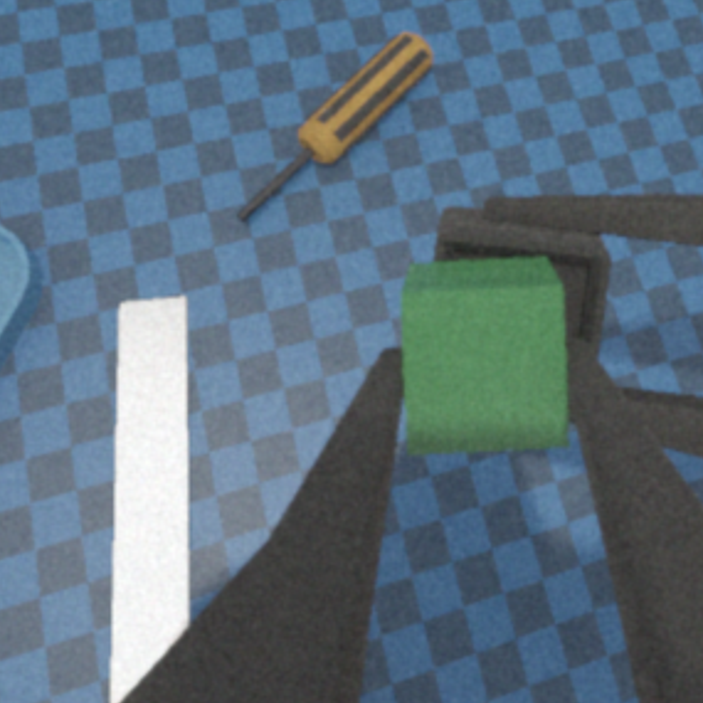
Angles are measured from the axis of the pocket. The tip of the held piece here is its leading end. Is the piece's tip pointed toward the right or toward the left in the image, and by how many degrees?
Toward the left, 2°

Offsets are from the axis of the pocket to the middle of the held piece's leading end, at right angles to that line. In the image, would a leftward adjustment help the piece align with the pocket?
No

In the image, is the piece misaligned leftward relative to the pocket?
Yes

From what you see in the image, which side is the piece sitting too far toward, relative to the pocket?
The left

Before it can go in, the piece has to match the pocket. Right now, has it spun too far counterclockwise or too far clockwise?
counterclockwise

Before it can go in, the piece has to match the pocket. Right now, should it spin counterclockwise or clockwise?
clockwise

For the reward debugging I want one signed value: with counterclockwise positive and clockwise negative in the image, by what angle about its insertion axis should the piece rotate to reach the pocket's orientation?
-9°

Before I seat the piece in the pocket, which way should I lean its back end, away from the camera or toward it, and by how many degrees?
Away from the camera, by 8 degrees.

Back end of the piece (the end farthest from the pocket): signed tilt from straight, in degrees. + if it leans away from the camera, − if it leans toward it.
-8°
